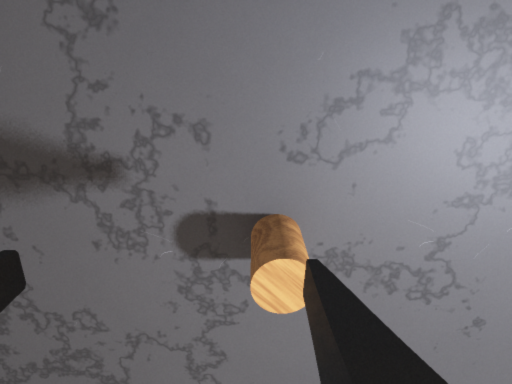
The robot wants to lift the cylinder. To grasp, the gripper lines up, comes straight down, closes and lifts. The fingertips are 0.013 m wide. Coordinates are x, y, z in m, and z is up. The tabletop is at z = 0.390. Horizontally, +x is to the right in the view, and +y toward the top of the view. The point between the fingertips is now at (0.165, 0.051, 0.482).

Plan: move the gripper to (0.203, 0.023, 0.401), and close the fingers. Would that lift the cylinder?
Yes.

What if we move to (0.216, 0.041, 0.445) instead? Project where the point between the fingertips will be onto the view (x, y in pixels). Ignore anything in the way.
(308, 242)

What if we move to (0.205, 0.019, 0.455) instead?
(285, 299)

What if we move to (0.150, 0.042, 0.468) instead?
(135, 270)
